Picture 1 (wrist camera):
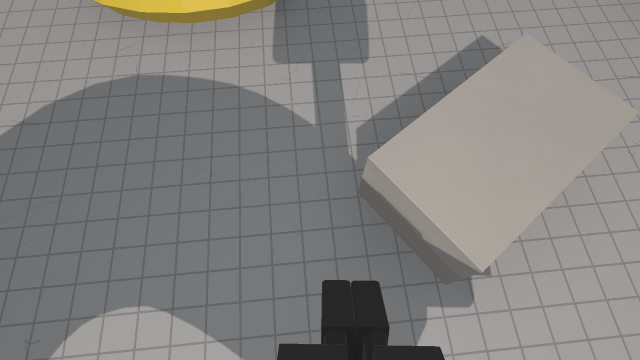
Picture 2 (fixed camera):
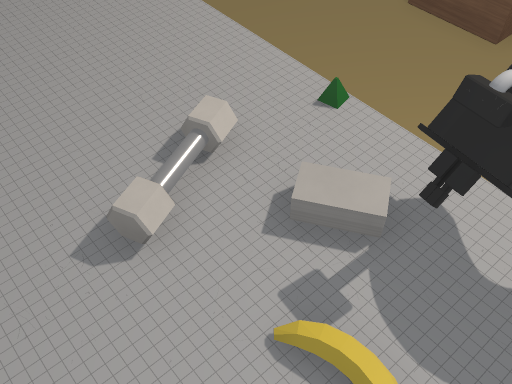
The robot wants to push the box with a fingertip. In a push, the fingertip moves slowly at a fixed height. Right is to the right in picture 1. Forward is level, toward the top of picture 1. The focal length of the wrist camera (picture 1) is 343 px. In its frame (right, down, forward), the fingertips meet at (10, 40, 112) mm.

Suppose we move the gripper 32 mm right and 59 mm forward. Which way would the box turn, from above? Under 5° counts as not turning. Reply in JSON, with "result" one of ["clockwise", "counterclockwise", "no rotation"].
{"result": "clockwise"}

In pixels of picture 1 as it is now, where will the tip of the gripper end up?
(424, 144)

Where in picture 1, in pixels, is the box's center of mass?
(487, 155)

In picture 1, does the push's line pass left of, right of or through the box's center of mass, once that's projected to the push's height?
Left of it

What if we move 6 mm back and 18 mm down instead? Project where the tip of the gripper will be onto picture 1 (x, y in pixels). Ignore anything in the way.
(344, 323)

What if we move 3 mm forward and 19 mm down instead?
(345, 298)

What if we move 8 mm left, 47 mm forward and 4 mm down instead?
(322, 175)

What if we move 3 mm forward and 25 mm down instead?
(343, 300)
